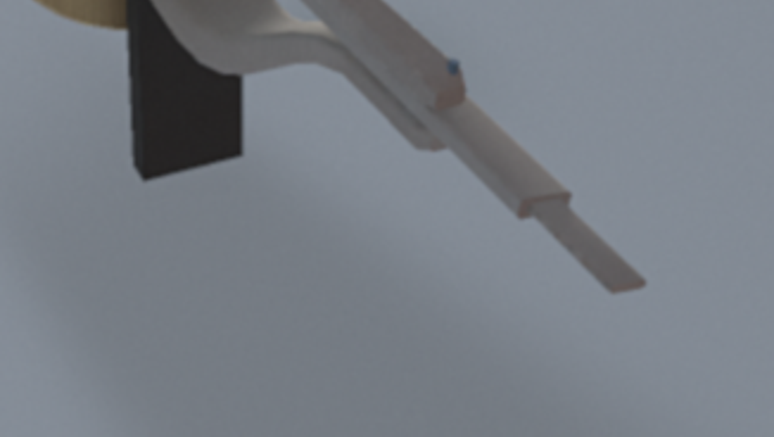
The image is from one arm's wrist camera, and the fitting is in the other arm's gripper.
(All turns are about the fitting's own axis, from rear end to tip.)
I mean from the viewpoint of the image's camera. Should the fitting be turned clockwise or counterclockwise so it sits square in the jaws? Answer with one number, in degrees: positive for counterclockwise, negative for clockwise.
6
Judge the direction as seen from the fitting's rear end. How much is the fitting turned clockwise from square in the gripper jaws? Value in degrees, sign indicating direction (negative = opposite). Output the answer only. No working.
-6
